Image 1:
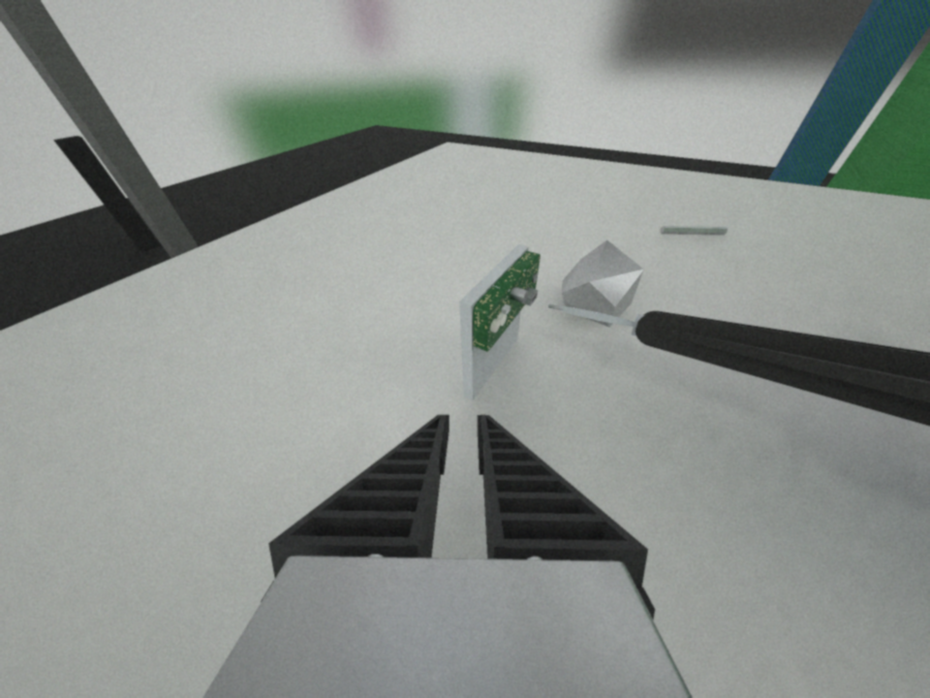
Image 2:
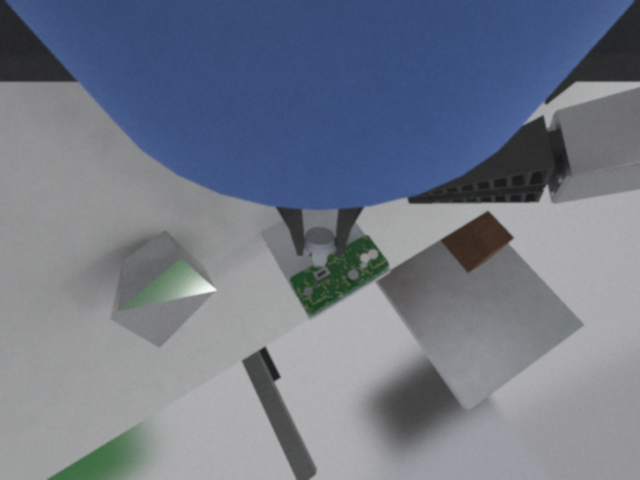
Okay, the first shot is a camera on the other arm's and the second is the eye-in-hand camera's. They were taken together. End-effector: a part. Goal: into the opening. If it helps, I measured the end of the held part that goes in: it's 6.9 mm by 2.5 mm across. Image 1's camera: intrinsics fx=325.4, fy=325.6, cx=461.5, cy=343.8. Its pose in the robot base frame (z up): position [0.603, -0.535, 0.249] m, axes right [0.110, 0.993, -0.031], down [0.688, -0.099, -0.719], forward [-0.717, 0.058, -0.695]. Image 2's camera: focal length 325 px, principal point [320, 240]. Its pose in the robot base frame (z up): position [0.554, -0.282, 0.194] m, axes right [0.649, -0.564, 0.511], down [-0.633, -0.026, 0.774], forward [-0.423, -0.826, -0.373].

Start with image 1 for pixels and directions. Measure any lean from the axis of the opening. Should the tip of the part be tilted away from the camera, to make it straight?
No
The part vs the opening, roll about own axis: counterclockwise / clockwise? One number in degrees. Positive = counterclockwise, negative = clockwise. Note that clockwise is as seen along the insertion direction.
-34
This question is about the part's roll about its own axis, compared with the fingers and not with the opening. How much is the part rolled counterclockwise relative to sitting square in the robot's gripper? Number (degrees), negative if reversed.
-3
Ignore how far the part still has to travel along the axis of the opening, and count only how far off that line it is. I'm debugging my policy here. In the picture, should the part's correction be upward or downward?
Upward
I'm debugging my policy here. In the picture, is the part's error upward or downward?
Downward
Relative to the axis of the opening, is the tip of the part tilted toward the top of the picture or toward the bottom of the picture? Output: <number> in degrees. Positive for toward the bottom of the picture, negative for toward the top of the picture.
5
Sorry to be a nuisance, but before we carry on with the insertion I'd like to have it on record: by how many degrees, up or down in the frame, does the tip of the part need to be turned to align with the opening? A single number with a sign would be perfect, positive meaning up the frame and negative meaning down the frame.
+5°
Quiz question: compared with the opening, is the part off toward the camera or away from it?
Away from it
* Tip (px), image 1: [549, 305]
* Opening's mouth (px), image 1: [534, 298]
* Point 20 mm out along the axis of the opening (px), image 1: [565, 307]
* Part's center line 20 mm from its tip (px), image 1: [582, 313]
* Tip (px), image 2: [319, 266]
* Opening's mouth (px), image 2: [321, 273]
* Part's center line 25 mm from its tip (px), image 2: [319, 255]
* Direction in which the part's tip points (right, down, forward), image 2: [0.00, 0.32, 0.95]
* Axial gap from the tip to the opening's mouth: 10.6 mm
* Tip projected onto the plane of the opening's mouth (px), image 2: [320, 271]
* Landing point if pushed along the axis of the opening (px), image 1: [533, 300]
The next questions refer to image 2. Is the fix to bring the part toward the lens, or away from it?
Toward the lens, 1.9 mm.
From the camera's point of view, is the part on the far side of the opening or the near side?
The far side
